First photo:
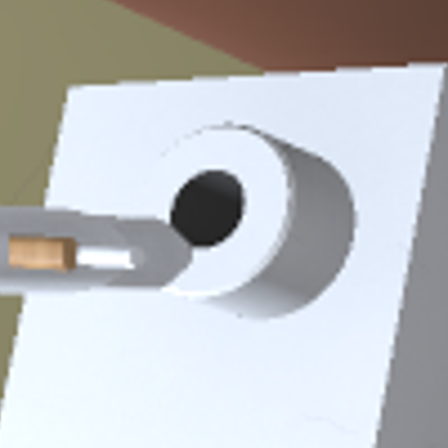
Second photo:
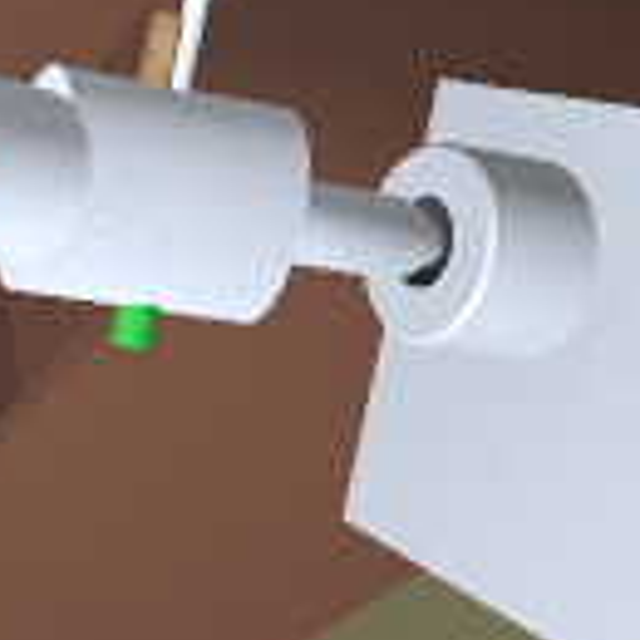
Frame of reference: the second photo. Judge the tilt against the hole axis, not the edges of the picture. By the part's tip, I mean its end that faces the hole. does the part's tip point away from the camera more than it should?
yes

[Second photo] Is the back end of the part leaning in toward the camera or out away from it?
toward

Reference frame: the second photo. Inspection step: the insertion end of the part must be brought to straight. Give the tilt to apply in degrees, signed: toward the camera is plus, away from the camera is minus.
13°

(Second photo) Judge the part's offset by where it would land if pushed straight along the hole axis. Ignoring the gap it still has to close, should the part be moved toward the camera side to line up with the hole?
No

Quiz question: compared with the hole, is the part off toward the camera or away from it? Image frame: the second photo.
Toward it
